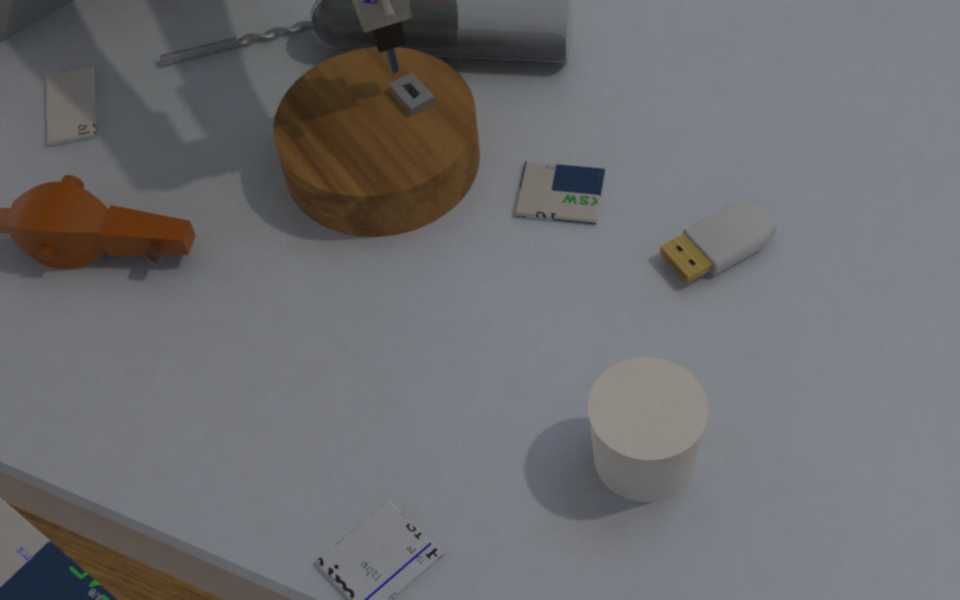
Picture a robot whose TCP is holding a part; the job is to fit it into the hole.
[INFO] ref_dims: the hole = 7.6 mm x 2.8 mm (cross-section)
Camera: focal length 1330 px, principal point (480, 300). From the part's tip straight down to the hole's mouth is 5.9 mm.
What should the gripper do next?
Tilt the part's rear end 7° further from the camera, pivoting on its tip. Twist it 15° anticlockwise, as seen from its rear end. Shift the part 4.3 mm to the right and 5.6 mm nearer to the camera. Then guide it straight in.

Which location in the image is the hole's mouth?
(411, 90)

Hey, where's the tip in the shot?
(393, 66)

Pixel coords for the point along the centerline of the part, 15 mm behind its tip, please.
(386, 34)

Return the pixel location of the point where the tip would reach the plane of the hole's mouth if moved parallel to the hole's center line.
(395, 79)

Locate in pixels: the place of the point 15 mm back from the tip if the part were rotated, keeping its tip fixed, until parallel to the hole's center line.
(387, 29)

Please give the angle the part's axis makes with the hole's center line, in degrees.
8

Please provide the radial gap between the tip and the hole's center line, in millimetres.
7.1
